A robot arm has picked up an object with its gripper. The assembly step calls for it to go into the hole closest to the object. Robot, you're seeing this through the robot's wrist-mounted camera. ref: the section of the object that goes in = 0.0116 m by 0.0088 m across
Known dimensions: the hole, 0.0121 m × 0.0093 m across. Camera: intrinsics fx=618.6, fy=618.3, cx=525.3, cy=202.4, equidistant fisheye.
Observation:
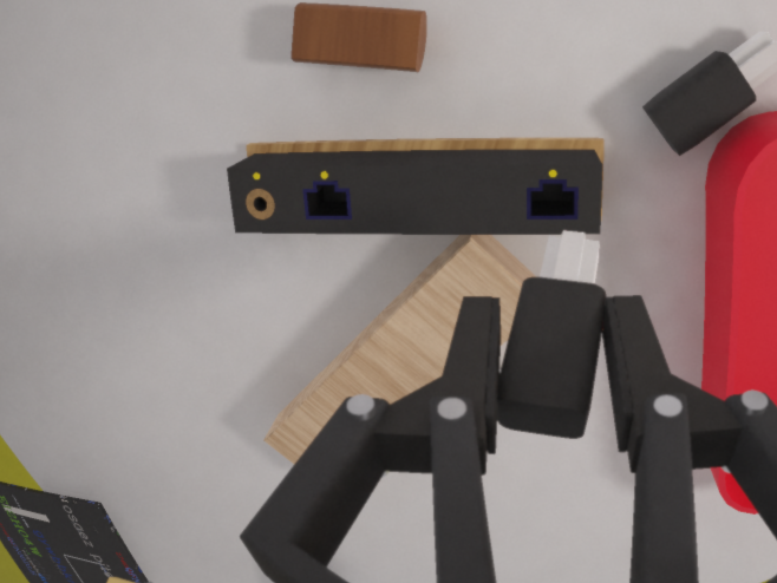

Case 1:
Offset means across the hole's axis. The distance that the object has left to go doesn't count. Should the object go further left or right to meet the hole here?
left
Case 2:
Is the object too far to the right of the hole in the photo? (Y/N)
Y
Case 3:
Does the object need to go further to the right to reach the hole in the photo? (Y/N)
N
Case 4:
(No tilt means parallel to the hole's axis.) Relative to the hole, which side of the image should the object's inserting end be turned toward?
Left
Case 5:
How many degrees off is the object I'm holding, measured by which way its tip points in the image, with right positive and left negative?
16°
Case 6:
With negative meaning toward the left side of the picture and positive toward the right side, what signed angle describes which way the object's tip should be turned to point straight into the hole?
-16°
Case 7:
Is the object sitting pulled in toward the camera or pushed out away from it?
Pushed out away from the camera, 2.4 mm.
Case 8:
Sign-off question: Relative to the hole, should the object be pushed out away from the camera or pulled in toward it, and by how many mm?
In toward the camera, 2.4 mm
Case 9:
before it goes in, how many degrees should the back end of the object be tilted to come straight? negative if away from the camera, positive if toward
+26°
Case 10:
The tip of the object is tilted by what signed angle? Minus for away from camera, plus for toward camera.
+26°
